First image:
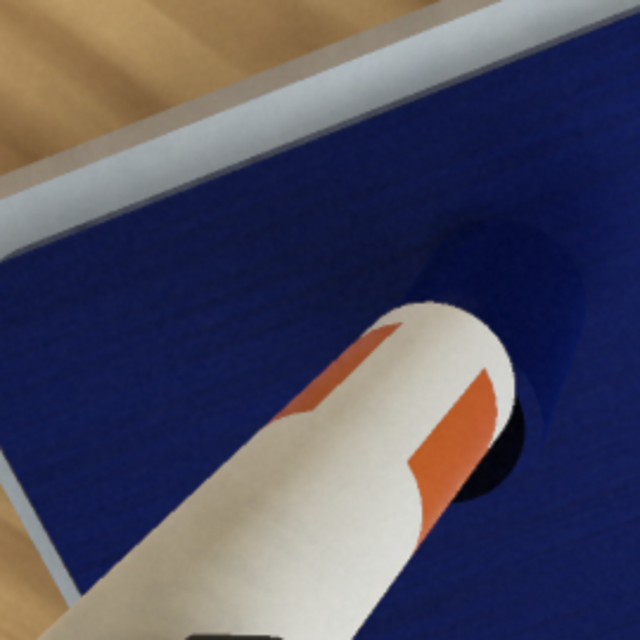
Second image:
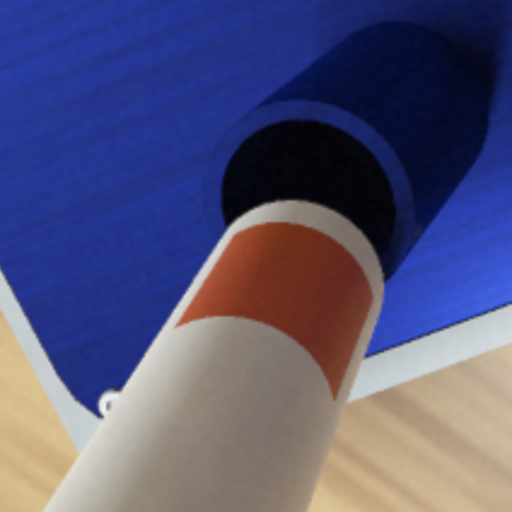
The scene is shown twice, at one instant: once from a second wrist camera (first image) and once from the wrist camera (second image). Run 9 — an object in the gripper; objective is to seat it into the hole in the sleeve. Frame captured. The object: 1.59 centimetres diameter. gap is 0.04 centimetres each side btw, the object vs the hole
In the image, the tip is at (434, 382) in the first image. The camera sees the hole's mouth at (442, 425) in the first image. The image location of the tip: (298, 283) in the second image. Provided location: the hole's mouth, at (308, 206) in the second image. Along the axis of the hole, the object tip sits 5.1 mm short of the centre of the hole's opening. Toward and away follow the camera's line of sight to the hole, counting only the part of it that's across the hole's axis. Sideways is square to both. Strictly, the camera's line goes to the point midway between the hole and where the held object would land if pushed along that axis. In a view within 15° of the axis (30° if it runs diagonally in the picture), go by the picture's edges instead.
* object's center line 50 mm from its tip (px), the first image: (268, 571)
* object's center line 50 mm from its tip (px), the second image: (198, 482)
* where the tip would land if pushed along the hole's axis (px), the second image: (310, 269)
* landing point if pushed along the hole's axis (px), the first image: (442, 367)
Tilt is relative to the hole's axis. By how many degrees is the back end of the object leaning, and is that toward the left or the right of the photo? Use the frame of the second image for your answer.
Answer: 5.1°, toward the right.
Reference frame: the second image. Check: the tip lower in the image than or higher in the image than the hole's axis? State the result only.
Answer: lower
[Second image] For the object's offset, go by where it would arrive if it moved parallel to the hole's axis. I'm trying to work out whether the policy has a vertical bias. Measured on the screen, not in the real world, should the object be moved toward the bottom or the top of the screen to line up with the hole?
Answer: Top
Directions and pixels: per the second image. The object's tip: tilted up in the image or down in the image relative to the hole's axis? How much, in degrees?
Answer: up, 1.1°
